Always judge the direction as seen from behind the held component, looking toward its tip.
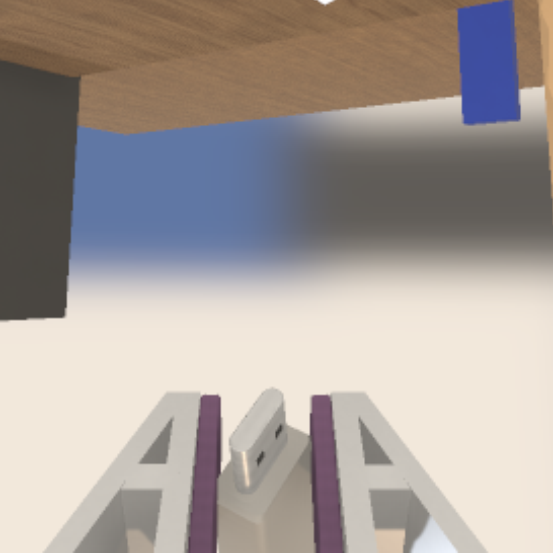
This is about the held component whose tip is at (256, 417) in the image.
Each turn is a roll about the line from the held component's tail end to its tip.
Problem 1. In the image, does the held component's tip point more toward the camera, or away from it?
toward

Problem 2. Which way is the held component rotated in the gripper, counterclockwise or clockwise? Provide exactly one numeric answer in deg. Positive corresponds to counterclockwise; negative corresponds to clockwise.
31
